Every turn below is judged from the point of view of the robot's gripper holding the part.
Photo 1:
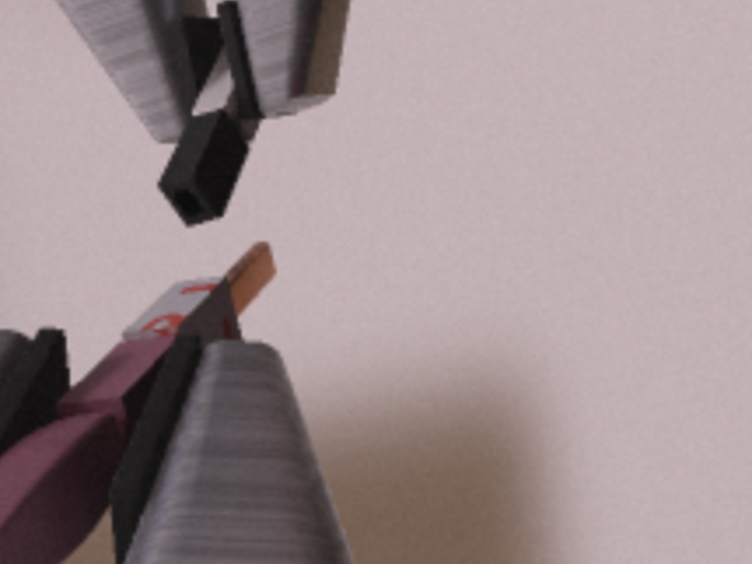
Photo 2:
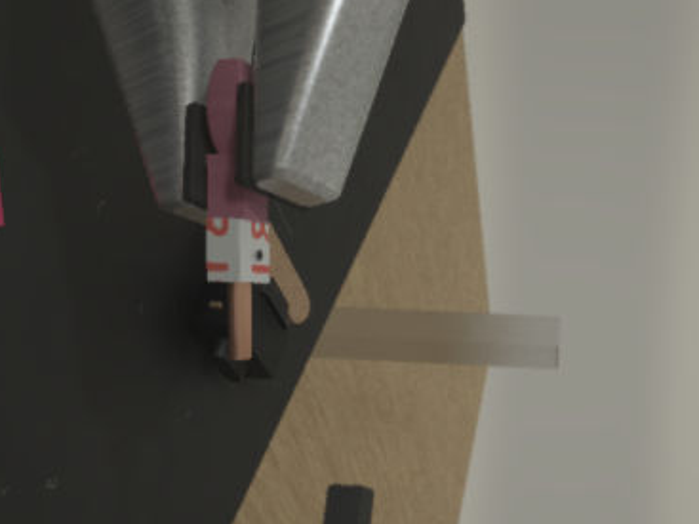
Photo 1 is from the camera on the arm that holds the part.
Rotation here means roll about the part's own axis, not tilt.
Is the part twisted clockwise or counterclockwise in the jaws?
Counterclockwise
